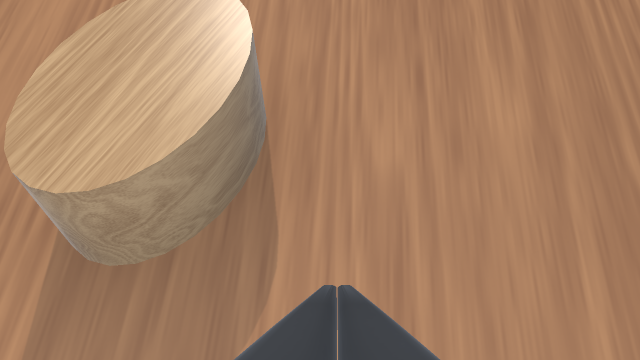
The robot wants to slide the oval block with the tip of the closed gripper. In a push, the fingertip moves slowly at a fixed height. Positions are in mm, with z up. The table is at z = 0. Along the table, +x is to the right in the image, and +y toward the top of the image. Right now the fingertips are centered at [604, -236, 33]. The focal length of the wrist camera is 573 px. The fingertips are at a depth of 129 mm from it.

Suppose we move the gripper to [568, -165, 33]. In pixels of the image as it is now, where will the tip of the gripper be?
[209, 74]

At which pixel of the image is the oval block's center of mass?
[155, 120]

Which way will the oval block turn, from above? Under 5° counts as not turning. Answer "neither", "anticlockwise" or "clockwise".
anticlockwise

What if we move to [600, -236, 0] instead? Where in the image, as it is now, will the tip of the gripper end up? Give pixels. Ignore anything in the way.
[319, 345]

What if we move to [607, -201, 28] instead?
[345, 182]

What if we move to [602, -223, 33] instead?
[326, 247]

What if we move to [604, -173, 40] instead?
[333, 74]
